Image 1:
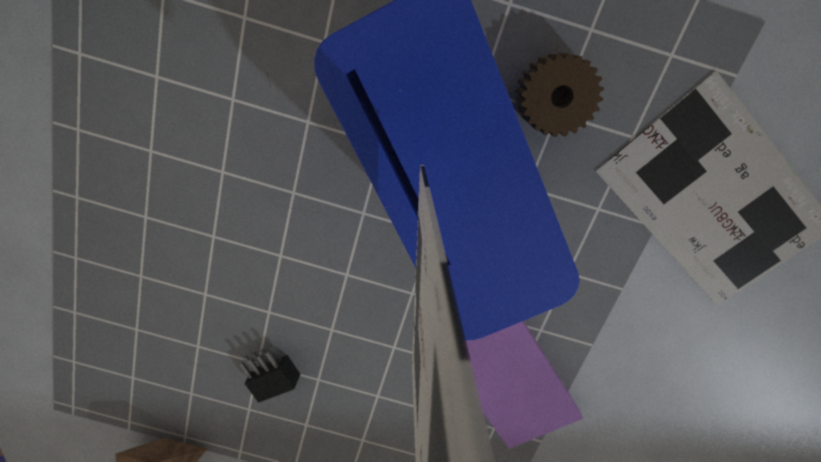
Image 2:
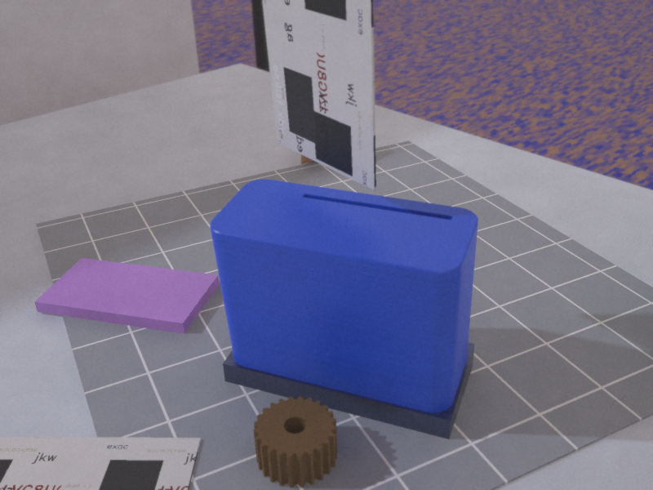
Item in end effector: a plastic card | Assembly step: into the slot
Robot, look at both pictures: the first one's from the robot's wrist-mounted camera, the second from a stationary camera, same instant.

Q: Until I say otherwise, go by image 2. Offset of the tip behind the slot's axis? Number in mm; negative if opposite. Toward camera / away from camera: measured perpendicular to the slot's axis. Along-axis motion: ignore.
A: +13.5
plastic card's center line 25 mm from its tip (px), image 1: [421, 326]
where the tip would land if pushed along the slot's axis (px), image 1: [416, 256]
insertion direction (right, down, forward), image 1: [-0.01, -0.33, 0.94]
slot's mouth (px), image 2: [374, 206]
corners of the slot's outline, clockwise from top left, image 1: [345, 73], [354, 68], [450, 264], [442, 268]
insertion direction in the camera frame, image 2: [0.06, 0.82, 0.57]
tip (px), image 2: [323, 164]
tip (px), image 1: [417, 272]
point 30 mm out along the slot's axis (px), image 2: [373, 129]
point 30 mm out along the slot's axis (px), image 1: [402, 210]
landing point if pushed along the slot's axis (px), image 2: [325, 189]
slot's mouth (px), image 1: [401, 175]
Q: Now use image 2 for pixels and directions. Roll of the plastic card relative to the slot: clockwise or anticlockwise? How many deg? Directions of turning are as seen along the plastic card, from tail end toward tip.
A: 27.5° clockwise
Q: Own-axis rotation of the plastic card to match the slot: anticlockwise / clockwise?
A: anticlockwise
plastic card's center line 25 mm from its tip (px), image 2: [319, 100]
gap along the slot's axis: 10.3 mm
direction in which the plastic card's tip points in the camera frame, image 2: [0.06, 0.82, 0.57]
